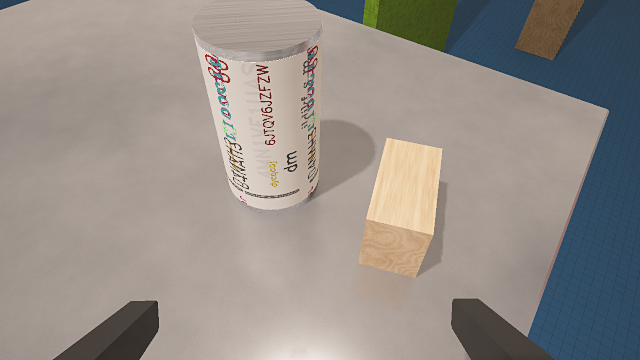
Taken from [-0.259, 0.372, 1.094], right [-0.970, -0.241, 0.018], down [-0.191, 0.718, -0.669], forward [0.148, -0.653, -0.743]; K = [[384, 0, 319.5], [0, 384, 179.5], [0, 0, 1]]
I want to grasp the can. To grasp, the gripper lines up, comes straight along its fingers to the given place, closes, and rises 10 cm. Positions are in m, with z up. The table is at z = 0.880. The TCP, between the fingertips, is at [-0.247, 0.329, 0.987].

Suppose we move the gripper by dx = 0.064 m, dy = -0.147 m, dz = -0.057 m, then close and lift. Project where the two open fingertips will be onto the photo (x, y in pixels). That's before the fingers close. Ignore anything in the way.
[211, 117] and [335, 117]

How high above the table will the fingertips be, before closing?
0.050 m

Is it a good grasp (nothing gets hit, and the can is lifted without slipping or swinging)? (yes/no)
yes

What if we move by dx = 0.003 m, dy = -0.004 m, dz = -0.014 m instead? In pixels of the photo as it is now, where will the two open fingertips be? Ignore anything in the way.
[170, 318] and [431, 316]

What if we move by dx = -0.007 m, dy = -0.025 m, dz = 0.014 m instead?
[211, 218] and [492, 218]

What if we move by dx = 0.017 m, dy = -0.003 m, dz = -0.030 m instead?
[144, 331] and [380, 329]
